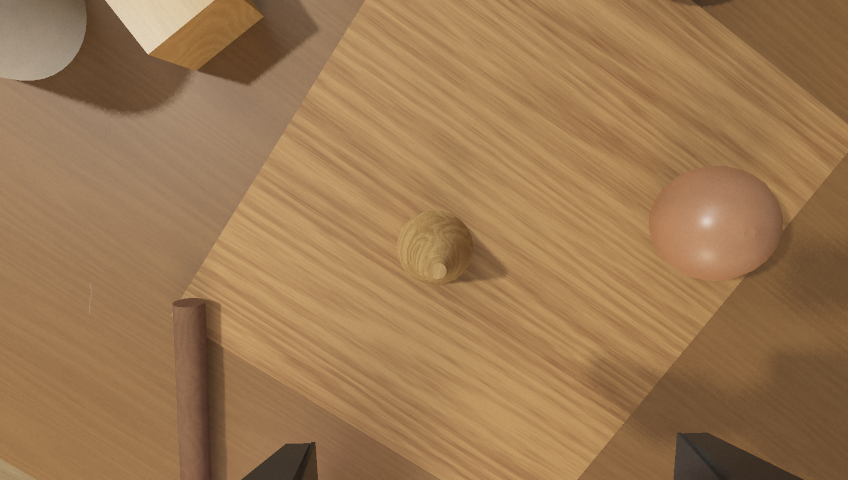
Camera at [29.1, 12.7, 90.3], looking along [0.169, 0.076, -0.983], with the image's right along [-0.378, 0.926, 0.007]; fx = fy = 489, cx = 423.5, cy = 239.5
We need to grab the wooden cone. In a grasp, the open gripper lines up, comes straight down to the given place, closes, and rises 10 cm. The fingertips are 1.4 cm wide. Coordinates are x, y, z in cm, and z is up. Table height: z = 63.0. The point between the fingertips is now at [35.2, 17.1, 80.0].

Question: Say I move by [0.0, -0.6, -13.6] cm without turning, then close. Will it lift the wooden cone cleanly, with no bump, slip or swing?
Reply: No

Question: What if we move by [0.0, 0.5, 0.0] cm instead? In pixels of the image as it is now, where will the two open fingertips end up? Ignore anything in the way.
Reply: [338, 475] and [693, 465]
